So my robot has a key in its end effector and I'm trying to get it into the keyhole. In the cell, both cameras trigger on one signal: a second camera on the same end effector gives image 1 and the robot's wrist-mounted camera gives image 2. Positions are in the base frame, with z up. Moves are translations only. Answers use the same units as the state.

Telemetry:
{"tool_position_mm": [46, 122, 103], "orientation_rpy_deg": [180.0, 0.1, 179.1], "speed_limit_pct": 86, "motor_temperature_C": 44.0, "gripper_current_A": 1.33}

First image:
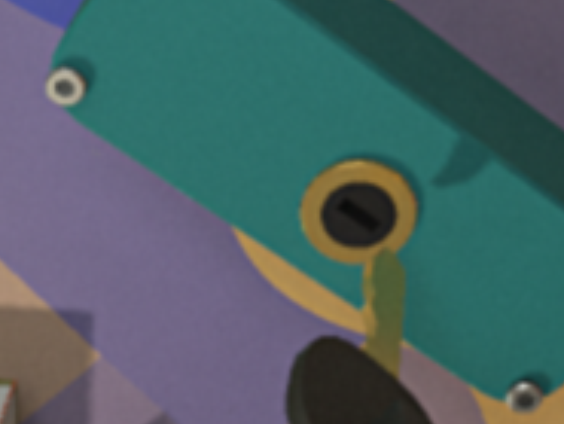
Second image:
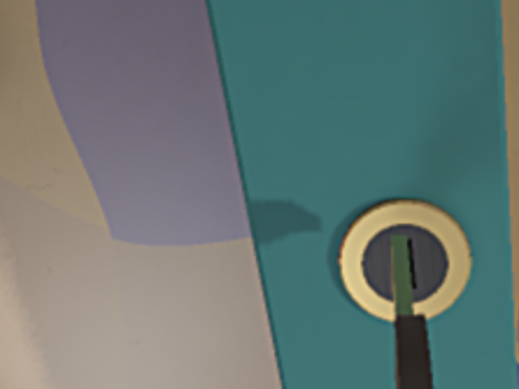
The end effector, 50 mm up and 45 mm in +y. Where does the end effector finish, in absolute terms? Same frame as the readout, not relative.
[46, 167, 153]

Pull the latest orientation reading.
[180.0, 0.1, 179.1]
